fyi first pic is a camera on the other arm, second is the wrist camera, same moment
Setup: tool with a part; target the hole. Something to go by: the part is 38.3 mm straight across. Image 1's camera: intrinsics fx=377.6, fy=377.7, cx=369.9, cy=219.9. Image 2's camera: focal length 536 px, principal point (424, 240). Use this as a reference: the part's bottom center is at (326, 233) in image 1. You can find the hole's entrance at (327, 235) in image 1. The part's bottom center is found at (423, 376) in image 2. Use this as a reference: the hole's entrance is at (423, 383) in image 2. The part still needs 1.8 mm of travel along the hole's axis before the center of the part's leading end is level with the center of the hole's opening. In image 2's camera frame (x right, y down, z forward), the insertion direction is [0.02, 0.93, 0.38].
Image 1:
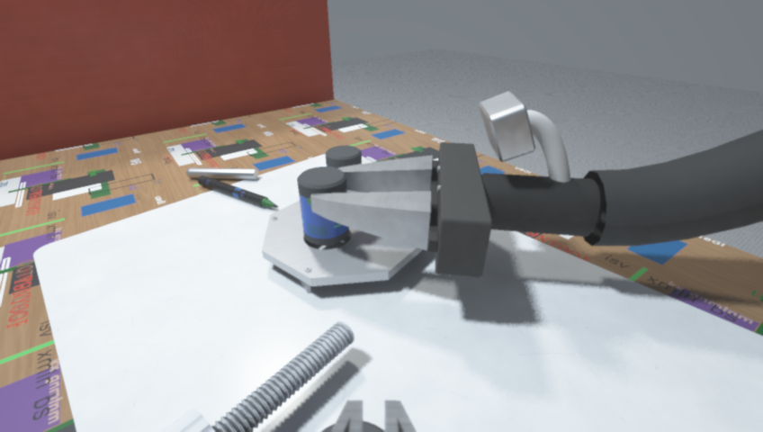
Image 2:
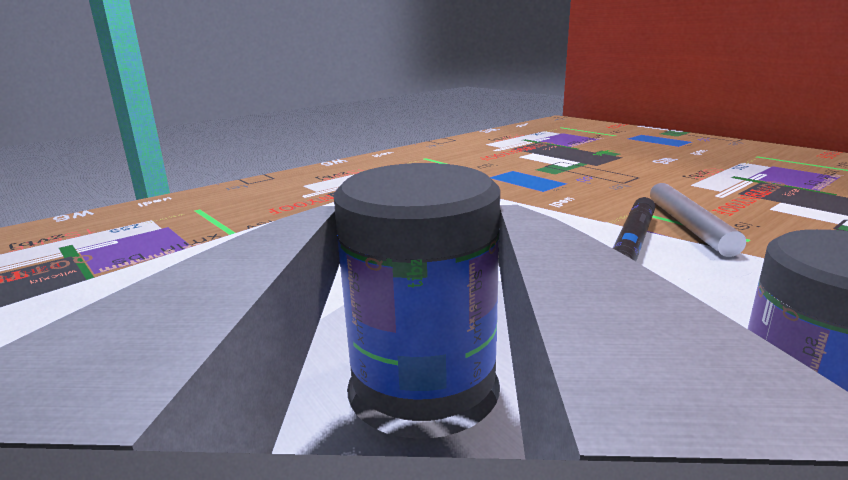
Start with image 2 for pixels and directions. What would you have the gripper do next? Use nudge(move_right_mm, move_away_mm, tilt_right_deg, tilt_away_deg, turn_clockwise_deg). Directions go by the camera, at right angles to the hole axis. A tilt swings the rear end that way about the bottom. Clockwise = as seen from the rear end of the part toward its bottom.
nudge(-0.1, -0.7, 0, 0, 0)
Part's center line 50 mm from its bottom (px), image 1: (322, 180)
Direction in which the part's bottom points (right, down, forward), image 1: [0.01, 0.85, 0.52]
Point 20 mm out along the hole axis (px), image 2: (421, 319)
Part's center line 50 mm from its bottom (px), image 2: (417, 199)
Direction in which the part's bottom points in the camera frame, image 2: [0.03, 0.92, 0.38]
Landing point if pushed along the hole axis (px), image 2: (423, 382)
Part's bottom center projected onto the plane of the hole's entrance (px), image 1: (326, 235)
